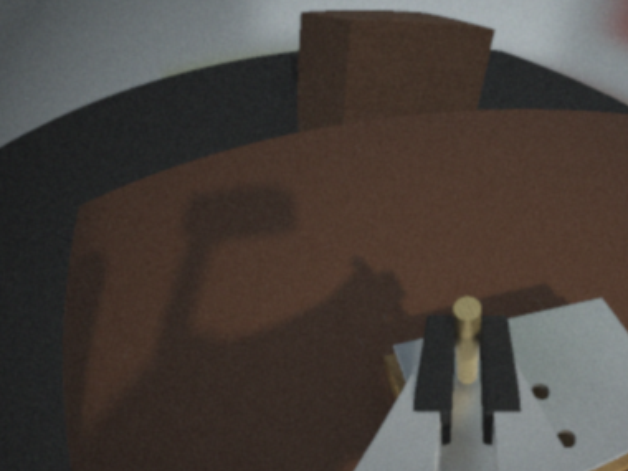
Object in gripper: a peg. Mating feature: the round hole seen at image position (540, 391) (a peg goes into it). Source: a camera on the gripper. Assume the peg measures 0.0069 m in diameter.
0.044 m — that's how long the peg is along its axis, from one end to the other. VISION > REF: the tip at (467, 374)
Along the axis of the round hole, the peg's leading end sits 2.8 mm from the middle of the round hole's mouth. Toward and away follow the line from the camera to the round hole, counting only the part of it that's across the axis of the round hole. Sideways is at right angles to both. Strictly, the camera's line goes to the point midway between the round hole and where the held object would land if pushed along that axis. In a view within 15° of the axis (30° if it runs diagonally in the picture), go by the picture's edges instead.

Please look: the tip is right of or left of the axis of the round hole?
left
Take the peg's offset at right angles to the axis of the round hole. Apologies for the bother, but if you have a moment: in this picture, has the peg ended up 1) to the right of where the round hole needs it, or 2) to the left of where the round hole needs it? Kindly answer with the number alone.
2
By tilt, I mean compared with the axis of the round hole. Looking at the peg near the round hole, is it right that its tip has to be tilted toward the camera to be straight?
Yes
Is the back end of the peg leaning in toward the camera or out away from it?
toward
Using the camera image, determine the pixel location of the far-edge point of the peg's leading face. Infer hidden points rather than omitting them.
(470, 366)
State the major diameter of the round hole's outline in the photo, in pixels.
20 px
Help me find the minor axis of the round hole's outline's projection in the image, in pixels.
16 px
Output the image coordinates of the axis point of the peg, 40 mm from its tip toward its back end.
(467, 316)
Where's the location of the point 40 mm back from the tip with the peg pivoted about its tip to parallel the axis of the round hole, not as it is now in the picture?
(485, 293)
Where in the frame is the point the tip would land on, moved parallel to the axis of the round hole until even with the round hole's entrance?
(466, 378)
